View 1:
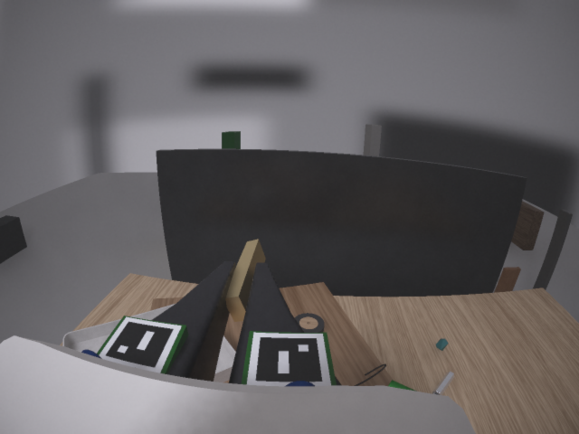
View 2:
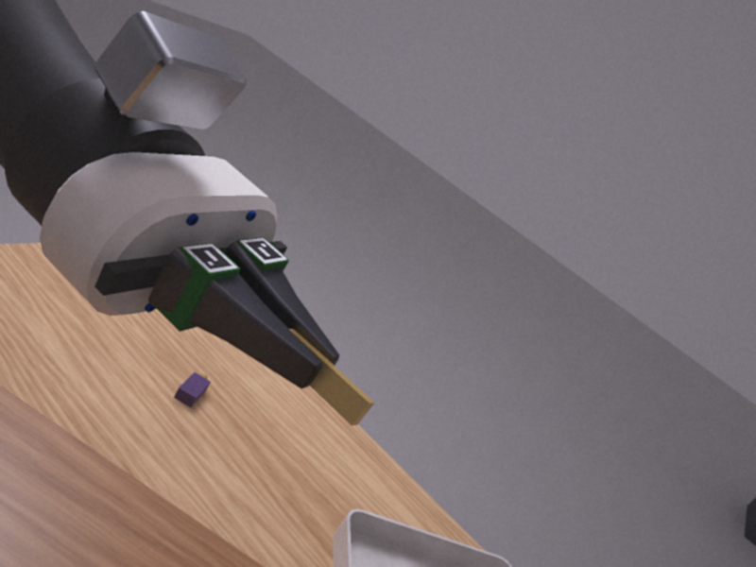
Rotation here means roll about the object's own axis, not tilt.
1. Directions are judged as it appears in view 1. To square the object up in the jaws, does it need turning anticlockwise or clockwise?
clockwise
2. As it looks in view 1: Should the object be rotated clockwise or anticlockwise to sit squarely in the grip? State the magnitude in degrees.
clockwise, 18°
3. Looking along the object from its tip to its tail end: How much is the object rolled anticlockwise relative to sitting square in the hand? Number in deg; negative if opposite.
-18
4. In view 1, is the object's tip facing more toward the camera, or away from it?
away
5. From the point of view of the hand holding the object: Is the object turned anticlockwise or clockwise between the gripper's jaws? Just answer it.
anticlockwise
